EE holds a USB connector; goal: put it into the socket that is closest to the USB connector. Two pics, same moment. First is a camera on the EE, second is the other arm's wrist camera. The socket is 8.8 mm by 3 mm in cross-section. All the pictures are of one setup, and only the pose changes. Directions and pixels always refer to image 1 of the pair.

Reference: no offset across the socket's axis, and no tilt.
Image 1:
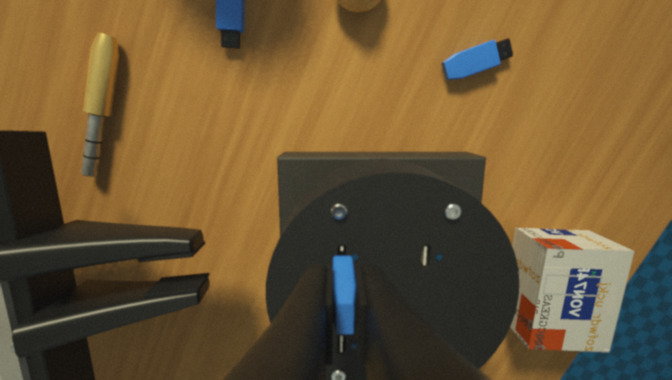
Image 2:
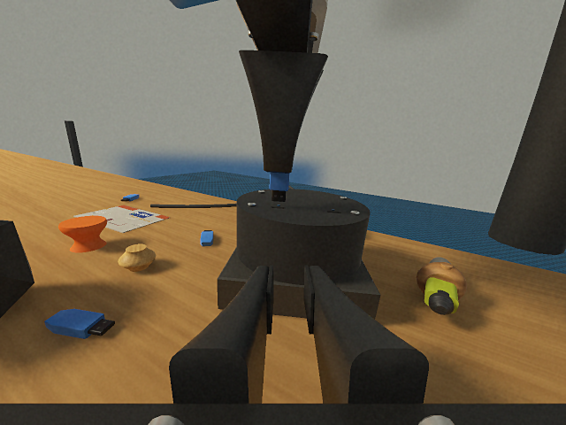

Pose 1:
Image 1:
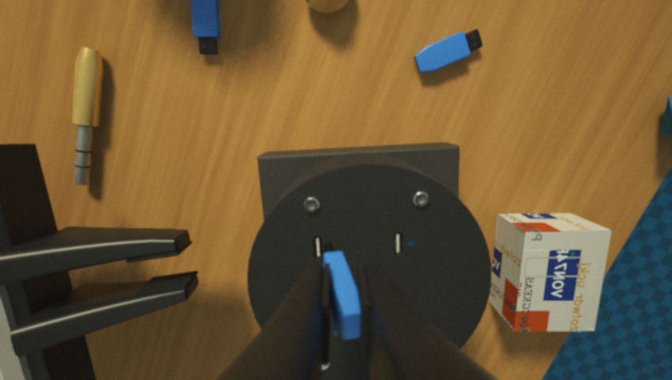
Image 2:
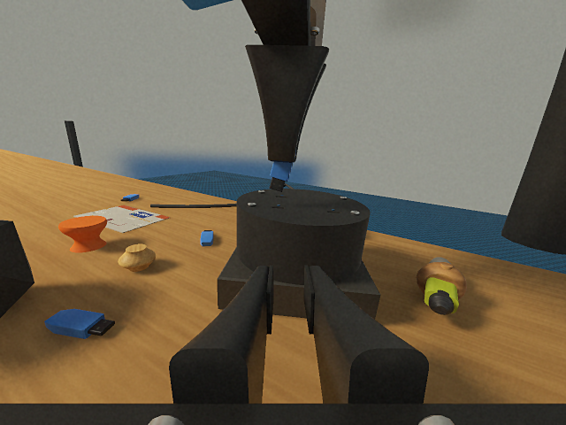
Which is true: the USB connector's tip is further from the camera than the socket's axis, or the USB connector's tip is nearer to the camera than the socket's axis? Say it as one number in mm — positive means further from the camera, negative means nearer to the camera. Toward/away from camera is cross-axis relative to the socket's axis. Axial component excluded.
-3.0
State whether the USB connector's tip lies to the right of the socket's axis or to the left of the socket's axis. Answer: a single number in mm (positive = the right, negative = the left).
3.5
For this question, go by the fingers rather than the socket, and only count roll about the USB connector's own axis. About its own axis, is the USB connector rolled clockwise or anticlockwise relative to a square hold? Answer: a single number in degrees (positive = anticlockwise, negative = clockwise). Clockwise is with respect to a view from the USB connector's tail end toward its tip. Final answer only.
-1
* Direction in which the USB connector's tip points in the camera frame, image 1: [-0.21, -0.40, 0.89]
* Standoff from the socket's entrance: 9.7 mm
